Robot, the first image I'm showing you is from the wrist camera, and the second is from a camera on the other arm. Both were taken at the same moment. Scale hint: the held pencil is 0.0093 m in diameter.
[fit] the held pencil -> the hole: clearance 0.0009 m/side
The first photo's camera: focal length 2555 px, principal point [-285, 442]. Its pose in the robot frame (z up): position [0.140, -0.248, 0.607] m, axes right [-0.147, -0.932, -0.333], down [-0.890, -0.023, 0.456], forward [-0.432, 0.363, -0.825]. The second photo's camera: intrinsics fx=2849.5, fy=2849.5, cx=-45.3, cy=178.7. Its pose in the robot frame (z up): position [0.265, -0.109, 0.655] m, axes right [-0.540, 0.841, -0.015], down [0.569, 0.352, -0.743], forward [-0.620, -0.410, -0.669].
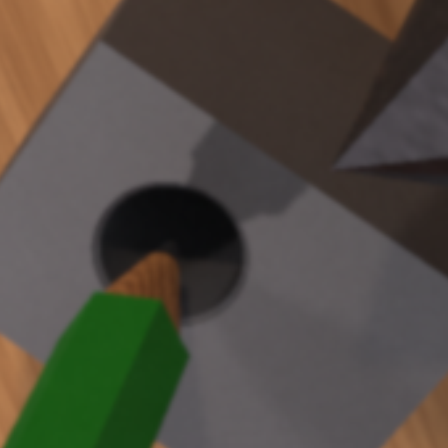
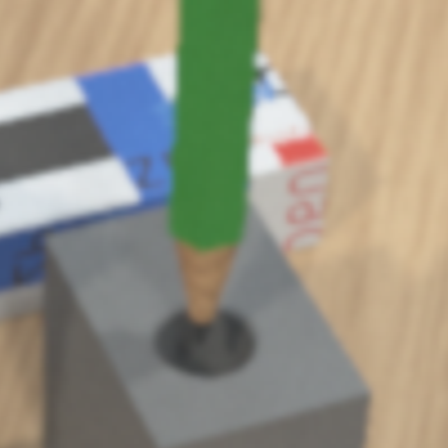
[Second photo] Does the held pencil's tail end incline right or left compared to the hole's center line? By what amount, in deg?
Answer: 0 degrees
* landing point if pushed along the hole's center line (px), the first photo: [171, 245]
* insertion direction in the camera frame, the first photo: [0.33, -0.46, 0.83]
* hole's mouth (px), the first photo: [169, 255]
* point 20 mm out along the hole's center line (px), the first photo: [116, 369]
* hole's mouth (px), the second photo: [205, 339]
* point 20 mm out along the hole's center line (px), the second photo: [213, 206]
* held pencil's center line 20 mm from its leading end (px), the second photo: [208, 209]
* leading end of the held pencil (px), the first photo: [171, 246]
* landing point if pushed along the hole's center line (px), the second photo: [200, 342]
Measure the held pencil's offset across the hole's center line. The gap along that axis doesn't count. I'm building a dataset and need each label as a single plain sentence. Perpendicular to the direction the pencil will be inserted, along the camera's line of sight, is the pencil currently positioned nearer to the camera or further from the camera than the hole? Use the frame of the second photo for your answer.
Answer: It is positioned nearer to the camera.
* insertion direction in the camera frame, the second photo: [0.02, 0.74, 0.67]
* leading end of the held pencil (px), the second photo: [200, 341]
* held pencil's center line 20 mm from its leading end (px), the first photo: [118, 359]
